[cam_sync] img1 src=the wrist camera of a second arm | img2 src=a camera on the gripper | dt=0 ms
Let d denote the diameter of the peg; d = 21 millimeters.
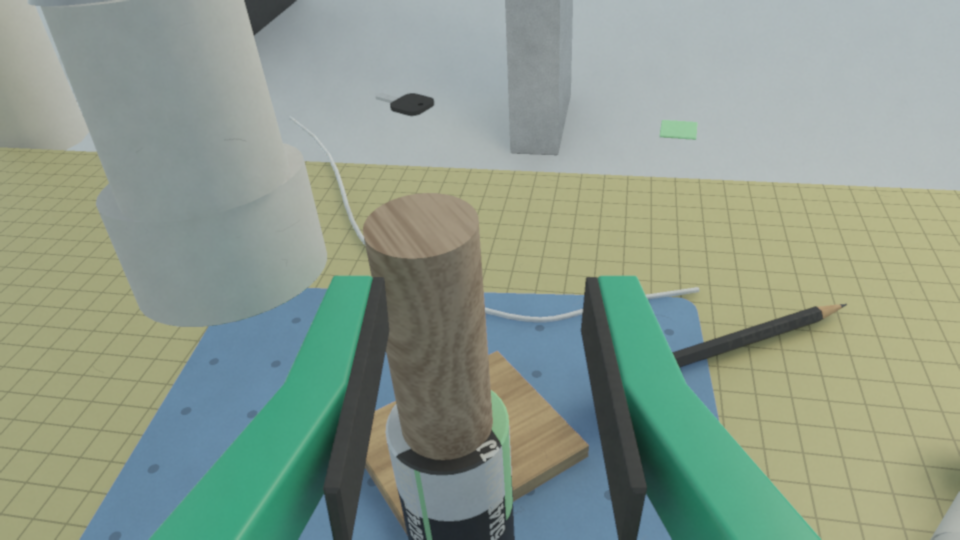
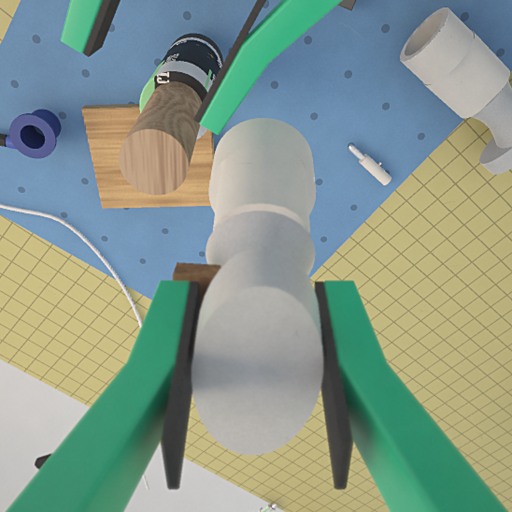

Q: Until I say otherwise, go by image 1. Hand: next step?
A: Swing the grasped cover's back end 8° to the near side, pivoting on its leading end. Shift the grasped cover 32 mm right and 9 mm to the far side. Then slide it straight on.
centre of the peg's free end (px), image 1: (420, 223)
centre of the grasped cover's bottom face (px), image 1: (235, 274)
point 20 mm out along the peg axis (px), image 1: (407, 121)
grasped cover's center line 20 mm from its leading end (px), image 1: (196, 155)
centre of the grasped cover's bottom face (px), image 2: (263, 164)
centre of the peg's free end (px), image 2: (153, 163)
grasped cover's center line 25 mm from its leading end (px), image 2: (261, 212)
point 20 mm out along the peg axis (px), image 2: (141, 191)
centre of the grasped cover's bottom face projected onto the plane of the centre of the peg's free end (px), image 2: (263, 159)
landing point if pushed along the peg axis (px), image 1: (242, 294)

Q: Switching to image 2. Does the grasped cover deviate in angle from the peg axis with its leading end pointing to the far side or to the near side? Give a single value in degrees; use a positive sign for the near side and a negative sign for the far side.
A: 8

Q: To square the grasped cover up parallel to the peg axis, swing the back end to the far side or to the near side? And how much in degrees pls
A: near side, 8°
